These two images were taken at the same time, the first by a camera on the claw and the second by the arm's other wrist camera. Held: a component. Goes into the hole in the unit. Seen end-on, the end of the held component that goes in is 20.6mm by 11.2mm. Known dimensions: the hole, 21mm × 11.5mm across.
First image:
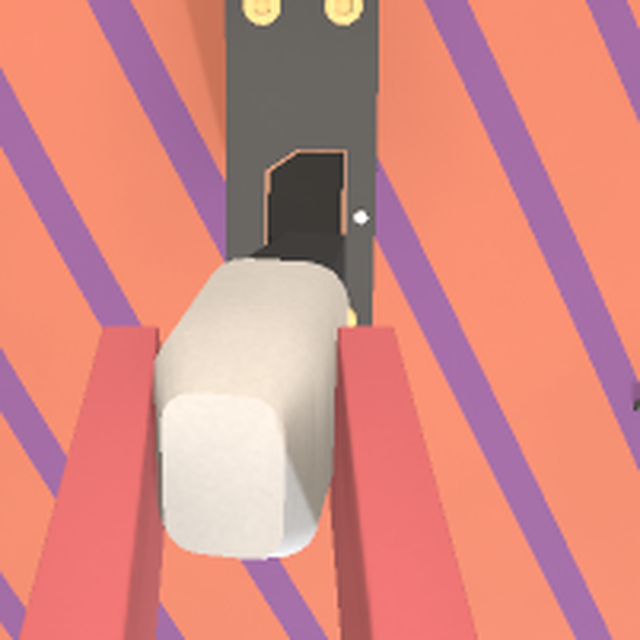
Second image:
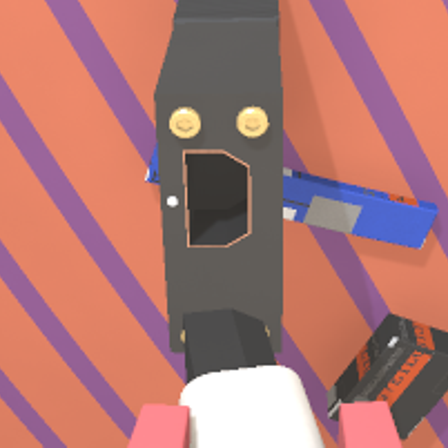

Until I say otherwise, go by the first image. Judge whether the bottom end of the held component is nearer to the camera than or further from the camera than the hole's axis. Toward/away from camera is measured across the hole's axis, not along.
Nearer
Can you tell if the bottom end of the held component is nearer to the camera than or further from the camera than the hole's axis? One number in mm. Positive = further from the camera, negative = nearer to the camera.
-2.1
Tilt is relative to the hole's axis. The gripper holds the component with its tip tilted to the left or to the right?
The tip is tilted to the right.
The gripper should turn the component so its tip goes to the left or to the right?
So the tip goes to the left.
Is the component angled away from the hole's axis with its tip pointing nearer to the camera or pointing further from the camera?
Further
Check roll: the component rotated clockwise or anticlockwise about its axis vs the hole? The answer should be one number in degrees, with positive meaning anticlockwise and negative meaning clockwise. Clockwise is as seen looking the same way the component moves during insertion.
0
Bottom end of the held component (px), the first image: (297, 313)
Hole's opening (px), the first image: (305, 217)
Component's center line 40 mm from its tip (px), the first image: (227, 469)
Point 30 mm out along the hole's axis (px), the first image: (315, 283)
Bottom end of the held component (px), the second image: (224, 361)
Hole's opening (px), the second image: (217, 200)
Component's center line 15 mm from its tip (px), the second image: (241, 432)
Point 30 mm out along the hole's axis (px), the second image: (209, 293)
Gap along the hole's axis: 45.0 mm
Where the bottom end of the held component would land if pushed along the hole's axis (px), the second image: (233, 208)
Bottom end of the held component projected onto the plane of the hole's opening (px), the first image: (286, 206)
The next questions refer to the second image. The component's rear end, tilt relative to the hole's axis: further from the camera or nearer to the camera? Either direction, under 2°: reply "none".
none
